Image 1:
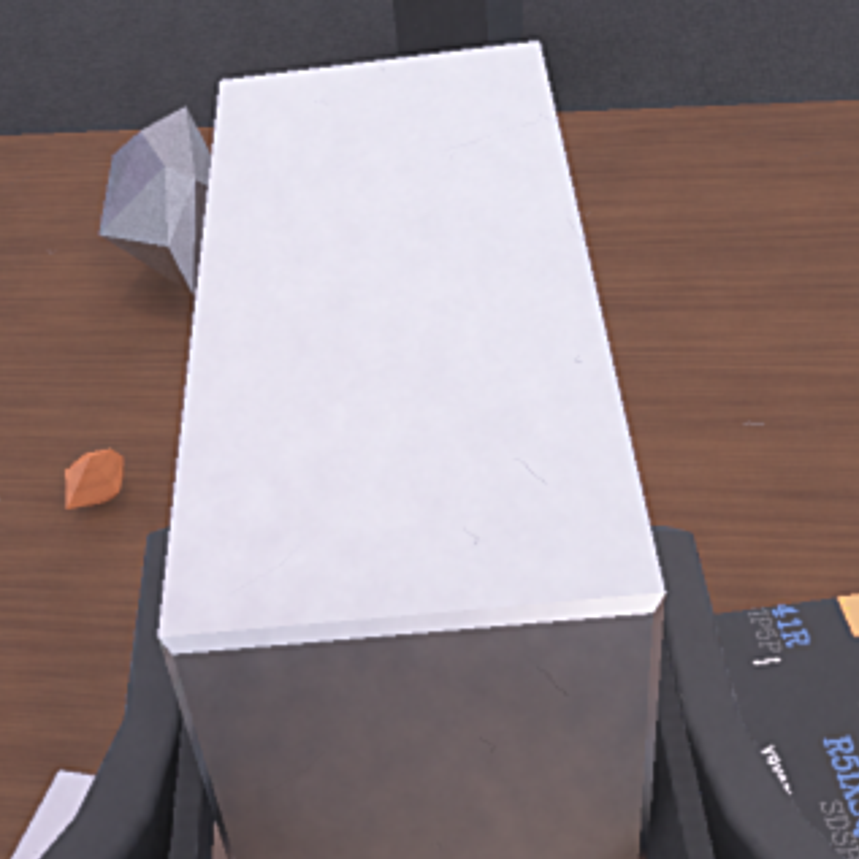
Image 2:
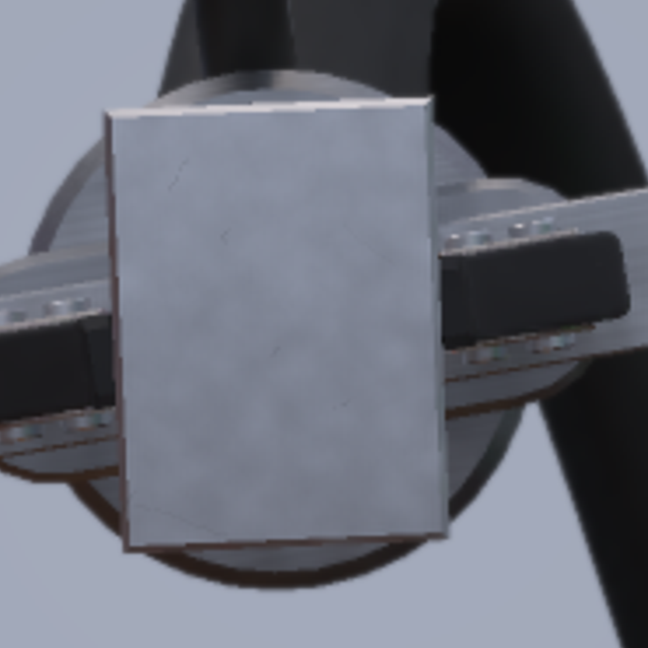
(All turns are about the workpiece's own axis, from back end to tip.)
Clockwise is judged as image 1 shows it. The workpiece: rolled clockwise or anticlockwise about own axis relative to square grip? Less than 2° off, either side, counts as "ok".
Anticlockwise
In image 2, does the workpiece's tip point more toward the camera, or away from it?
Toward
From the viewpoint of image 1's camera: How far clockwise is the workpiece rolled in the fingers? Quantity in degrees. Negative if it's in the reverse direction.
-7
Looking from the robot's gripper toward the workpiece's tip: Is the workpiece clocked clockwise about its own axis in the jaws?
No
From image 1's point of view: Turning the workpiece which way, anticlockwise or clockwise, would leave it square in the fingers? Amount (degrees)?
Clockwise, 7°
